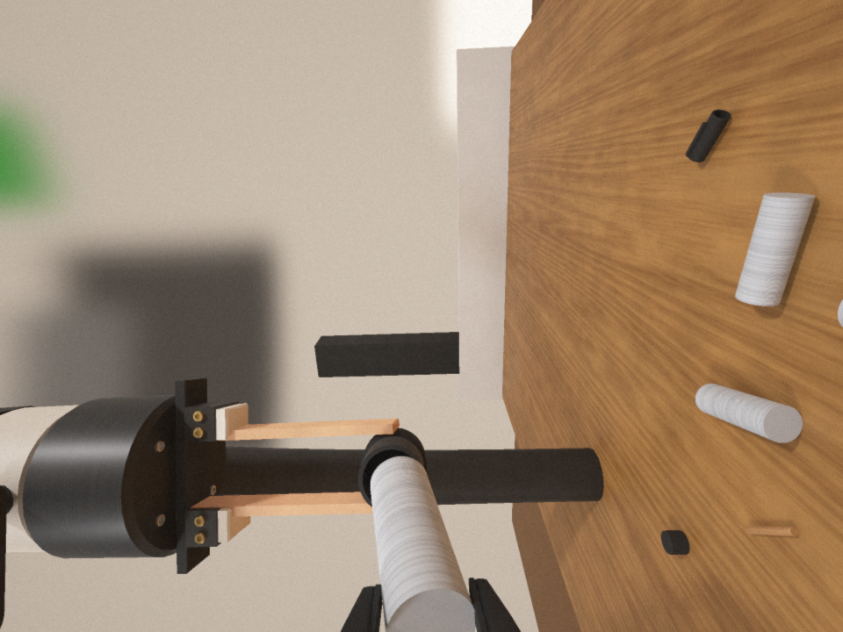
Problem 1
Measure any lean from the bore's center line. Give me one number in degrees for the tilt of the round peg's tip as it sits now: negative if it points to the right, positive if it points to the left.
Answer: +11°

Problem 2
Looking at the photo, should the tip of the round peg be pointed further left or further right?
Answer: It should be pointed further right.

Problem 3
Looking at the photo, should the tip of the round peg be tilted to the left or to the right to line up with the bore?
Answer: To the right.

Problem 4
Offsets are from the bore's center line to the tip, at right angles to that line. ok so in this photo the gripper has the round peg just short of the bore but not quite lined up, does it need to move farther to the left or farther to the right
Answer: farther to the left

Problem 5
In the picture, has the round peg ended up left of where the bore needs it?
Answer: No

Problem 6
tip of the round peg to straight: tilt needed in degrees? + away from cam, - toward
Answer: +14°

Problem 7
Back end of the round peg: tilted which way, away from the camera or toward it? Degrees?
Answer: Away from the camera, 14°

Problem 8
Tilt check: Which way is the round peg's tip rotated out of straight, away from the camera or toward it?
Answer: The tip is rotated 14° toward the camera.
